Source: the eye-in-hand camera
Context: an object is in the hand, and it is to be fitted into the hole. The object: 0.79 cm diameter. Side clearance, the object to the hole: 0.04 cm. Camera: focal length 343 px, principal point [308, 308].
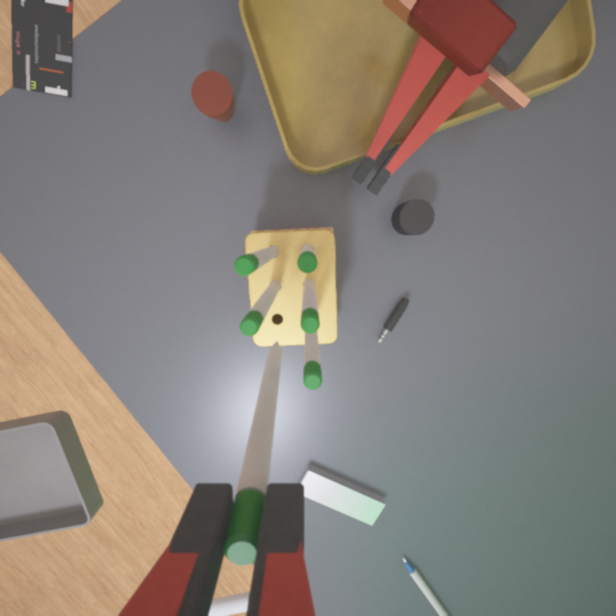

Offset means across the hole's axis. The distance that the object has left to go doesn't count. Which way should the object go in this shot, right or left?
It should go left.
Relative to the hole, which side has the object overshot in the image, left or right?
Right
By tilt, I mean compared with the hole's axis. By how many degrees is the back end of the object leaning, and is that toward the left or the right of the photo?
2°, toward the right.
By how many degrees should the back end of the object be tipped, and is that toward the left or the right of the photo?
2°, toward the left.
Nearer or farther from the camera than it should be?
farther
